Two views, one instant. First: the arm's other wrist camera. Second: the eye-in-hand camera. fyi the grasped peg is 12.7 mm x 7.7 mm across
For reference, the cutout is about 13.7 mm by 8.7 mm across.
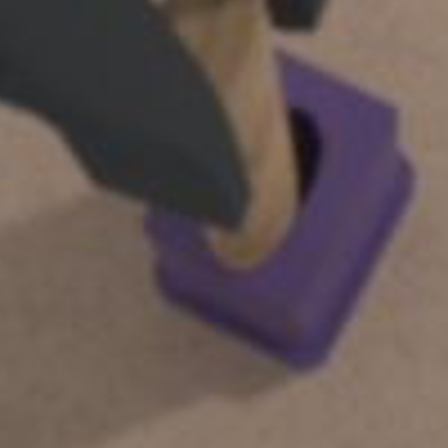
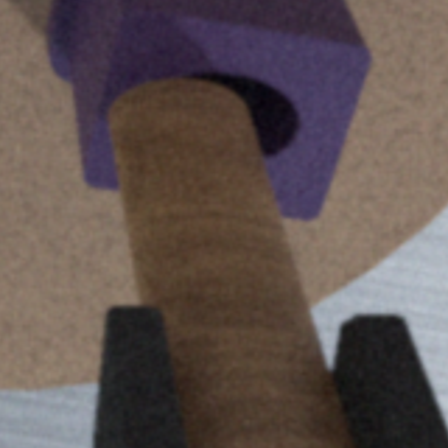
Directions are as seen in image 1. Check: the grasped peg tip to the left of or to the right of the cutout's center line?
left
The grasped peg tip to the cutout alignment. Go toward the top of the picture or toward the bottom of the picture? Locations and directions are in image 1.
up
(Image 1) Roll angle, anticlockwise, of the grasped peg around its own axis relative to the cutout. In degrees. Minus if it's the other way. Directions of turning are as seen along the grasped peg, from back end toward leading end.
8
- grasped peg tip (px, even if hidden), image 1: (253, 208)
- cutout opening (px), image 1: (271, 169)
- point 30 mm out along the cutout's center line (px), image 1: (251, 87)
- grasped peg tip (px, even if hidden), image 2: (177, 115)
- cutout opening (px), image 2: (224, 119)
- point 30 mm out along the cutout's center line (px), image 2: (274, 291)
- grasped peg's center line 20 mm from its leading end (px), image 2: (204, 224)
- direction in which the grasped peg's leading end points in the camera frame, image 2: [0.01, -0.57, 0.82]
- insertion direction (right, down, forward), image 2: [0.01, -0.57, 0.82]
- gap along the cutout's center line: 0 mm
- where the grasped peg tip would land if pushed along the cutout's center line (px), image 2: (177, 114)
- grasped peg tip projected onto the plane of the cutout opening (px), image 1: (253, 208)
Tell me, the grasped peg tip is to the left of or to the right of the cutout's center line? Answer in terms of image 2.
left
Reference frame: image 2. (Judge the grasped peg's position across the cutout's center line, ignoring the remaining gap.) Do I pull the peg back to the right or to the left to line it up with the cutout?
right
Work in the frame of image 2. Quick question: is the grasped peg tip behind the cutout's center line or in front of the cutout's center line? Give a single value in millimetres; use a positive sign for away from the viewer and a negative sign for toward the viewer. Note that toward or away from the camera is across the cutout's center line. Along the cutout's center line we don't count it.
-2
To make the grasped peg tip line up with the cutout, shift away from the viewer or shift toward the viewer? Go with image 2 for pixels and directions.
away
